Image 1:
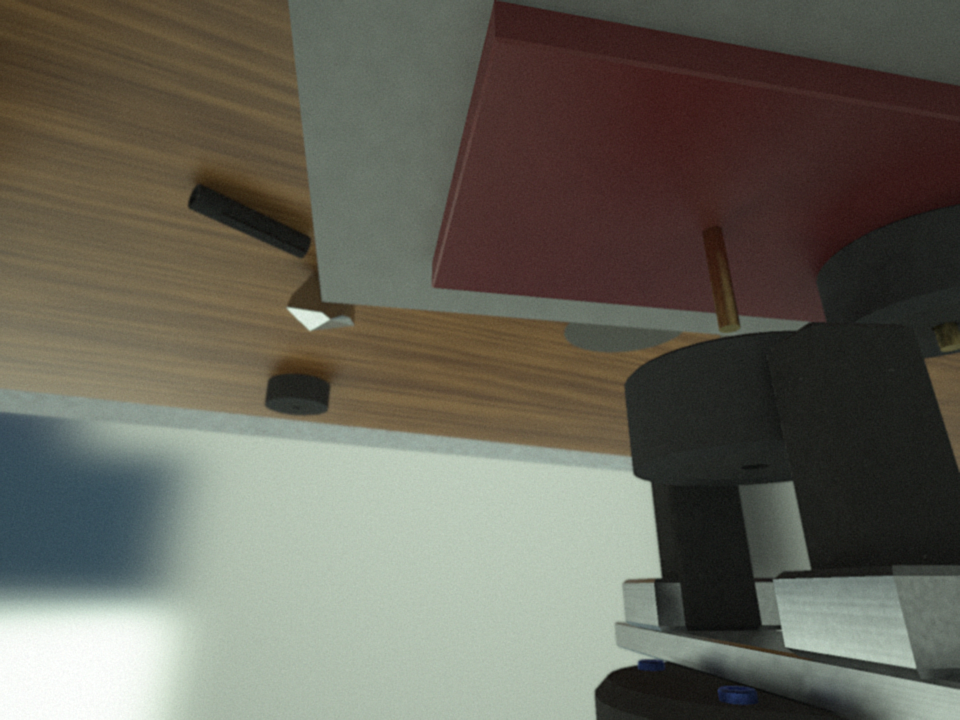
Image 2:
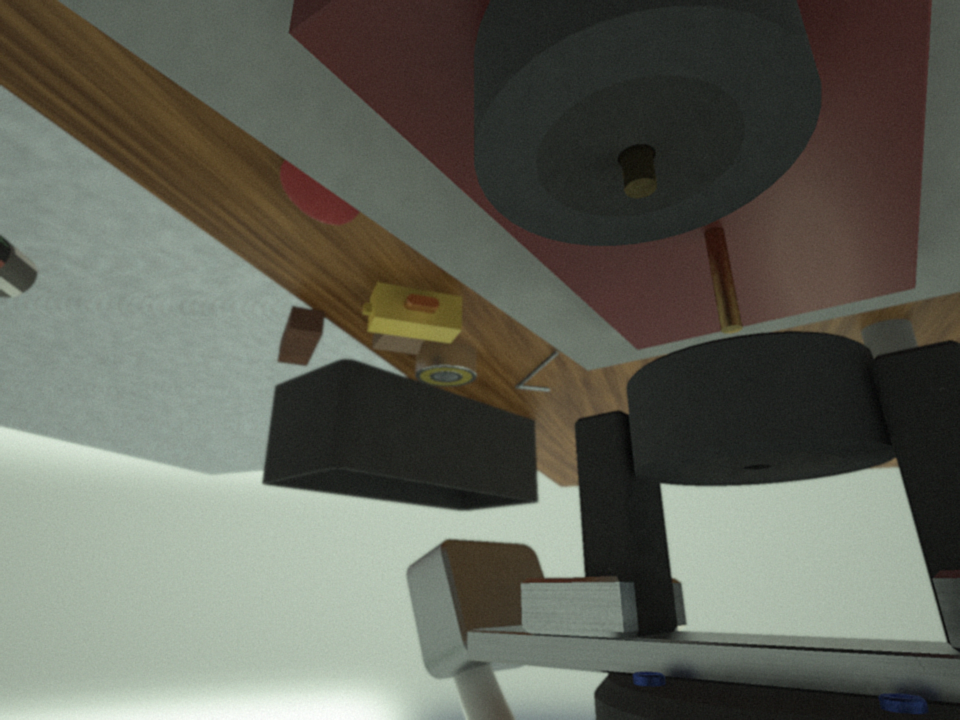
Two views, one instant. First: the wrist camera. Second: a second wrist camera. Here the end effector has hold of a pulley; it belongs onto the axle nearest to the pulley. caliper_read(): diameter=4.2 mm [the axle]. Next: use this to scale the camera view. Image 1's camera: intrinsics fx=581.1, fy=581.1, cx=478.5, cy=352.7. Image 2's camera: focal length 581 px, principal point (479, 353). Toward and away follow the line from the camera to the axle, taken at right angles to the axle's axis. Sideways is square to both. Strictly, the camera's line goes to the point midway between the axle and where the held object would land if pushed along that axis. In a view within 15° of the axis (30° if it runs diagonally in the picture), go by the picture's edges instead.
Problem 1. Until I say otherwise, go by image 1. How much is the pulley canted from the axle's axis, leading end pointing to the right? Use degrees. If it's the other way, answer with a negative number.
0
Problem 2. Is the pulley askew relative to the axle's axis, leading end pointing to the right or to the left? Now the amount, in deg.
0°
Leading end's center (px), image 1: (738, 374)
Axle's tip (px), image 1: (729, 328)
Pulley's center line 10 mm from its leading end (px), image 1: (747, 423)
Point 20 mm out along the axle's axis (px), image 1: (747, 423)
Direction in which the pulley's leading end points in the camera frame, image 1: [0.00, -0.93, 0.38]
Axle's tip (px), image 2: (731, 329)
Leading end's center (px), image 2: (740, 375)
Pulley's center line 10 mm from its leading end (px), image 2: (749, 424)
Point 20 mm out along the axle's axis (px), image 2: (749, 424)
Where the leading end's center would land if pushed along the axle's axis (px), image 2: (731, 329)
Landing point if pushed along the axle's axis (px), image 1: (729, 328)
